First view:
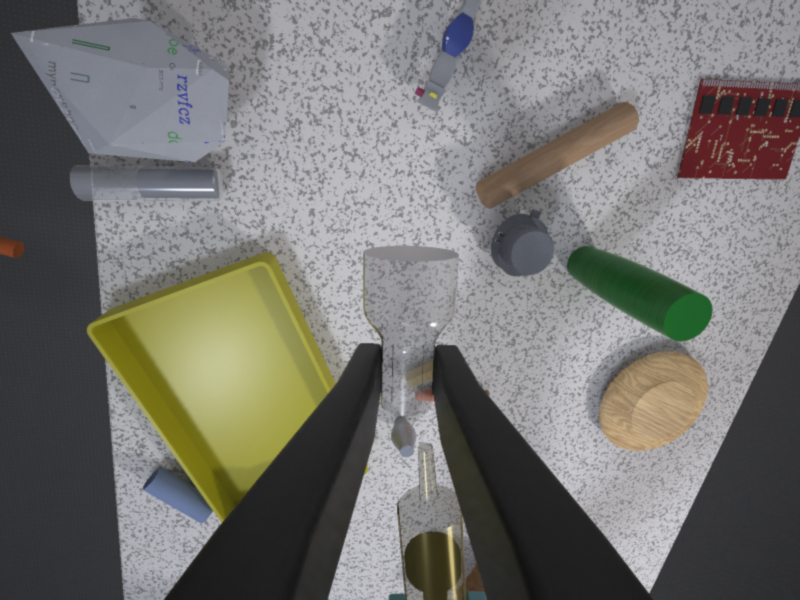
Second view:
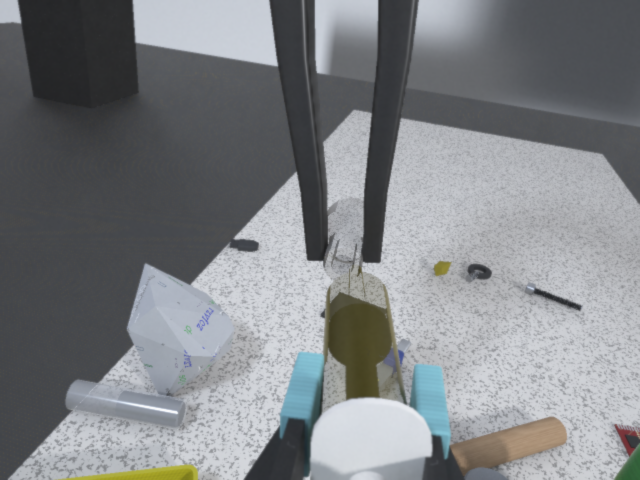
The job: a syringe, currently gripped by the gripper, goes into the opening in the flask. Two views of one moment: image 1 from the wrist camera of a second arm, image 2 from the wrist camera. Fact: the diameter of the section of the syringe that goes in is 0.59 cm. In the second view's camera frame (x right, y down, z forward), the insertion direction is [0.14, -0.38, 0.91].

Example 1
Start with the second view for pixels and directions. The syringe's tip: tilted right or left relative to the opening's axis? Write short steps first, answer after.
Tip at (355, 269)
50 mm back along its center line: (359, 347)
If it were straight, that would be at (343, 345)
The difference has a component of 16.7 px right
At about 3.48 px/mm, that's 16.7 / 3.48 = 4.8 mm
Its rear end leans asin(4.8 / 50) = 6° that way, so its tip points left
Answer: left
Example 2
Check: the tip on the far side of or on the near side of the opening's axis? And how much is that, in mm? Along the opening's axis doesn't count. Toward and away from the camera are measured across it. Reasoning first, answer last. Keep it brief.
The second view: tip at (355, 269), opening at (342, 265)
The first view: tip at (425, 447), opening at (406, 403)
Let g be the gap along the axis, d the offset away from the second view's camera, and s the offset to the right in the second view
s ≈ 5.4 mm
In the second view it looks 0.7 mm out along the axis: 0.44 g + 0.9 d - 0.03 s = 0.7
In the first view it looks 13.0 mm out along the axis: 0.87 g - 0.48 d - 0.09 s = 13.0
Solving: g = 12.6 mm, d = -5.2 mm
Answer: near side, 5.2 mm
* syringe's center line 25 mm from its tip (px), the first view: (429, 513)
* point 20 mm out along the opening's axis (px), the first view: (404, 458)
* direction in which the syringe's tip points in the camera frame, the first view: [-0.07, -0.96, -0.27]
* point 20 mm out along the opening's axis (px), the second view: (337, 288)
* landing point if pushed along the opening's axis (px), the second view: (357, 256)
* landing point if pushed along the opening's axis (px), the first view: (426, 410)
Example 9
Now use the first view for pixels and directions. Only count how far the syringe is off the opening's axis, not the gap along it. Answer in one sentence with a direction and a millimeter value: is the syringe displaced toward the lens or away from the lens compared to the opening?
It is displaced 4.0 mm toward the lens.
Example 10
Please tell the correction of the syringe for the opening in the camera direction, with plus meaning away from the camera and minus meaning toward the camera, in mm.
+4.0 mm
